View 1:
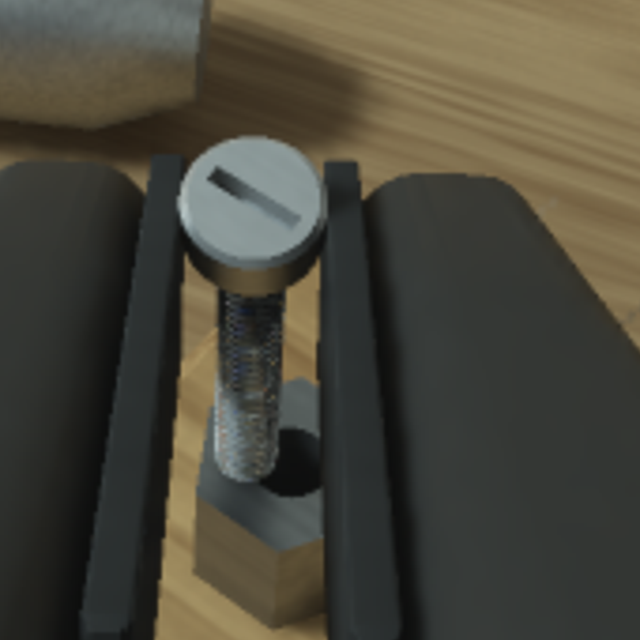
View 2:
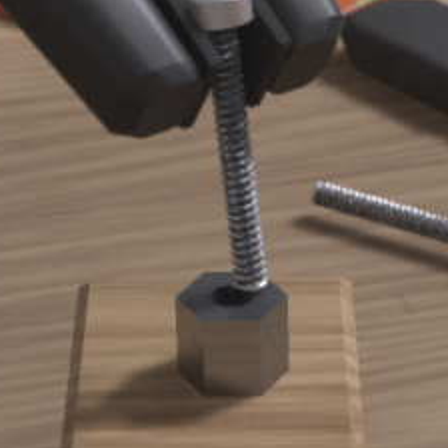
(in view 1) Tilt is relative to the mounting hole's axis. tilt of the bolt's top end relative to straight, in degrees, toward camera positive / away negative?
+10°
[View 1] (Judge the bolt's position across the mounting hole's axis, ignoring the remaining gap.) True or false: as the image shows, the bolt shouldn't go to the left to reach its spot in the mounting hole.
True
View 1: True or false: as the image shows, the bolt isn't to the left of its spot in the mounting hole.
False
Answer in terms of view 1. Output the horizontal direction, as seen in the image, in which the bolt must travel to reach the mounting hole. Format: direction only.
right
